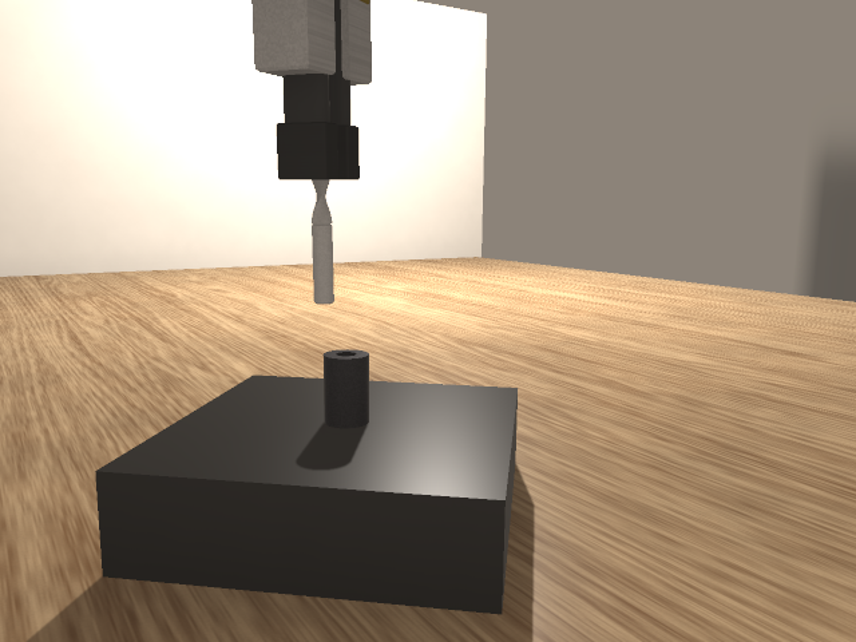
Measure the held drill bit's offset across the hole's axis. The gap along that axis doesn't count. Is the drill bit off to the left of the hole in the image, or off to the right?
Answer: It's off to the left.
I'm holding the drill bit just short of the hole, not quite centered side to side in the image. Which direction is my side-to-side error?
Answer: Leftward.
